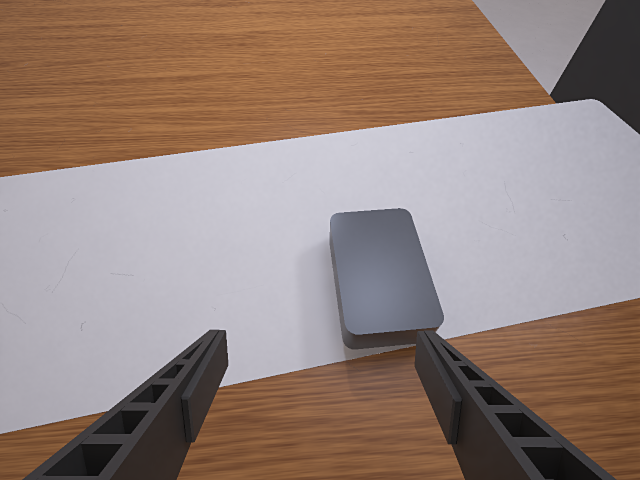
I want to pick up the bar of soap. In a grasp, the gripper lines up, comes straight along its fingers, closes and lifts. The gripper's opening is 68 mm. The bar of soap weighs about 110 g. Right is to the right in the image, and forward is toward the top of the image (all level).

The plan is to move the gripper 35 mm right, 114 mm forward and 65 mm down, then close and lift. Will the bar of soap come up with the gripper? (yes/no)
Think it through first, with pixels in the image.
Open fingertips: (322, 217) and (418, 218)
Their height above the table: 28 mm
Way in: clear.
The fingers overlap it by 7 mm from their tips.
Width at the pads: 59 mm
Once gripped, the pads press on it about 5° from head-on.
Weight: about 110 g
Center of mass: (378, 273)
The pads can hold that.
Answer: yes

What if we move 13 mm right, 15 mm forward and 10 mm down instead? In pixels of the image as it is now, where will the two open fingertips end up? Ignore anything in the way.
(269, 320) and (434, 321)

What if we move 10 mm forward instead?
(231, 321) and (411, 322)
